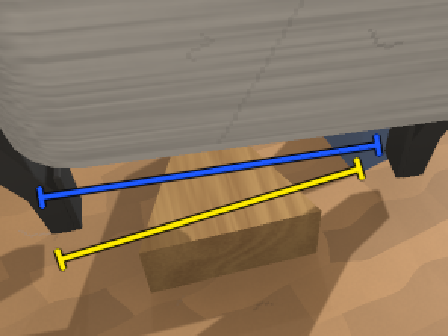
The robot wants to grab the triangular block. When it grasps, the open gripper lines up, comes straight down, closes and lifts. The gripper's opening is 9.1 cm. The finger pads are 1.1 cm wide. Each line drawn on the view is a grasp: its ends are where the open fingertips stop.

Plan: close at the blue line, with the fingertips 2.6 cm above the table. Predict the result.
A finger catches its edge, and pushes it aside.
